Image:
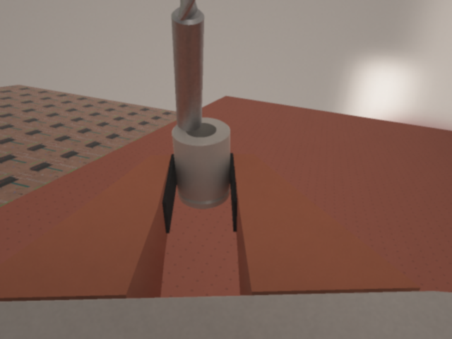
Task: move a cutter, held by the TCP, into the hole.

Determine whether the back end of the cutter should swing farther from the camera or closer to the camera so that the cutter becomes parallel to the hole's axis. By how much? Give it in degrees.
18 degrees farther

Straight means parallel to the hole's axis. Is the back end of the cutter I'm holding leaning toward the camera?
Yes.

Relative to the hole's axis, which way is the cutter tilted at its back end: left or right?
right

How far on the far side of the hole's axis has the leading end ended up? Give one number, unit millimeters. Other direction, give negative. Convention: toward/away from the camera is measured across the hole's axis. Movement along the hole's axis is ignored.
+2.3
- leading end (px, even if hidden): [189, 124]
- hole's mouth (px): [201, 129]
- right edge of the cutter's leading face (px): [199, 124]
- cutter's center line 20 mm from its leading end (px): [188, 77]
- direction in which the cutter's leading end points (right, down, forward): [-0.07, 0.61, 0.79]
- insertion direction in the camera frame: [0.00, 0.82, 0.57]
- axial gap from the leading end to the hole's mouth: 1.2 mm
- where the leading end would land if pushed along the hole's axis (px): [189, 127]
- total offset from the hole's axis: 4.6 mm
